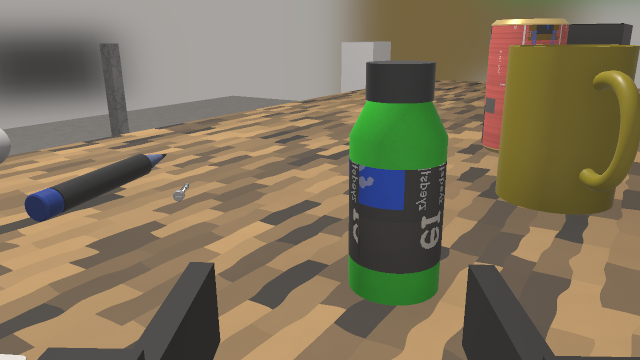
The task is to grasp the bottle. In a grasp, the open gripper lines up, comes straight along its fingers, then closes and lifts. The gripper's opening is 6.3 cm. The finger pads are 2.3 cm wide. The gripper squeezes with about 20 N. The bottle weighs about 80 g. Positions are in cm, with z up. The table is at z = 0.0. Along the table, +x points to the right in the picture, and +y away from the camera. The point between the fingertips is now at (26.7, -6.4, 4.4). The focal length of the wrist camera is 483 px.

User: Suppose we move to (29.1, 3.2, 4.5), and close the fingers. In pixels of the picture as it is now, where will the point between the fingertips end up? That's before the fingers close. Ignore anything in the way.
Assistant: (386, 185)

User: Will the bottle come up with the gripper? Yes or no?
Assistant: Yes
